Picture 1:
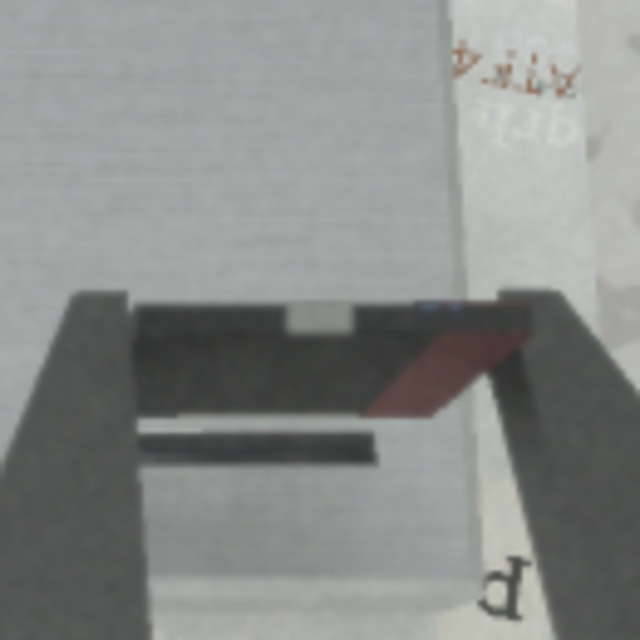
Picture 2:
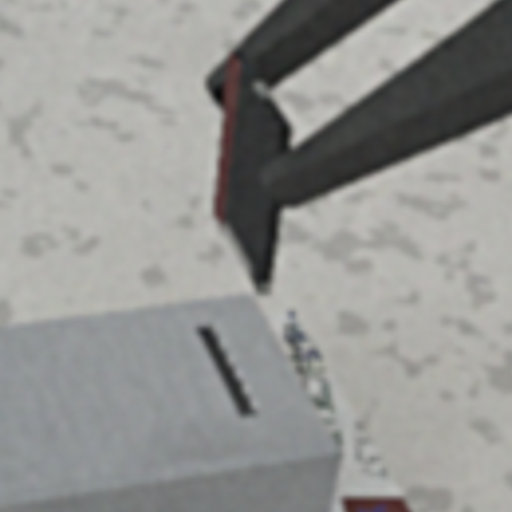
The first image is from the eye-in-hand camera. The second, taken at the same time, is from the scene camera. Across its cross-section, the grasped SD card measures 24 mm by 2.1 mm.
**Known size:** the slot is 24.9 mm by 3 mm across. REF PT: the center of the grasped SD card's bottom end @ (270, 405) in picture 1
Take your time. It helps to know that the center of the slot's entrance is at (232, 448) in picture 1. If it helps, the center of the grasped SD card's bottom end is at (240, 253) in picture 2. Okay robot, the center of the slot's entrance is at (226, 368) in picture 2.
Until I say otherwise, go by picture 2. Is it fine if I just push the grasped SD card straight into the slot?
Yes. It's lined up and straight, so guide it straight in.
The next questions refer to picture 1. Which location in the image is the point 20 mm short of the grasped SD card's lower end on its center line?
(306, 355)
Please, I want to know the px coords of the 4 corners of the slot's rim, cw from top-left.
(89, 431), (374, 431), (376, 465), (90, 466)
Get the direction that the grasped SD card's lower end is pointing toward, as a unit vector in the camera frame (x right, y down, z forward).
[0.03, 0.24, 0.97]
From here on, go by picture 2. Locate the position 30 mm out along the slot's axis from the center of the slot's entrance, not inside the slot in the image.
(243, 229)
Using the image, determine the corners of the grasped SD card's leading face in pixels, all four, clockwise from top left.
(211, 214), (223, 212), (271, 295), (259, 297)
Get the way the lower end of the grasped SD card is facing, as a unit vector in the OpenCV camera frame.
[-0.02, 0.78, 0.62]
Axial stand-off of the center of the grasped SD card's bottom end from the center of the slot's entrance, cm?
2.48 cm
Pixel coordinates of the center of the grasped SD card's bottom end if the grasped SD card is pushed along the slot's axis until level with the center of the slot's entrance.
(226, 367)
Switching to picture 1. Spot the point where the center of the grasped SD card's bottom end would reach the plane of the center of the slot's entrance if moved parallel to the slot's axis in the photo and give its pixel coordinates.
(236, 451)
